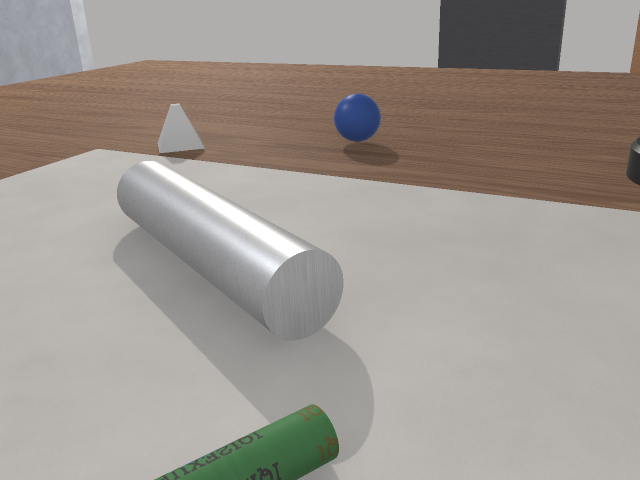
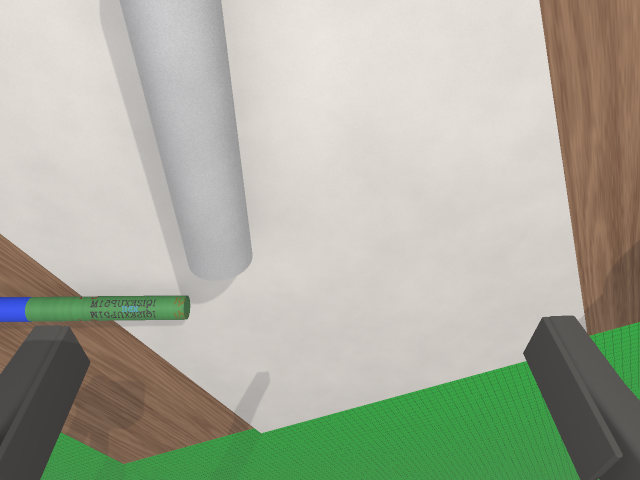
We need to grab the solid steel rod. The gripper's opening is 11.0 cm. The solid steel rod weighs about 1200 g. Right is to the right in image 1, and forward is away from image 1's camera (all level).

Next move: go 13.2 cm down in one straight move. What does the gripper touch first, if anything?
The solid steel rod
